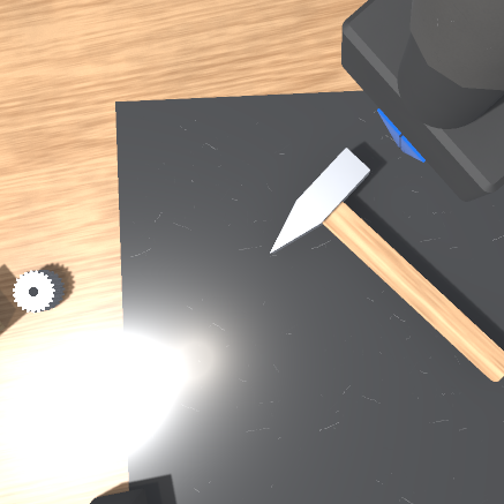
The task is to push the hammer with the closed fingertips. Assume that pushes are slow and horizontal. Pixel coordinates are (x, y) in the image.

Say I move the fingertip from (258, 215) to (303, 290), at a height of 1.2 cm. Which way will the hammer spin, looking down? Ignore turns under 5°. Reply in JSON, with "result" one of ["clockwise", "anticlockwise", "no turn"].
{"result": "anticlockwise"}
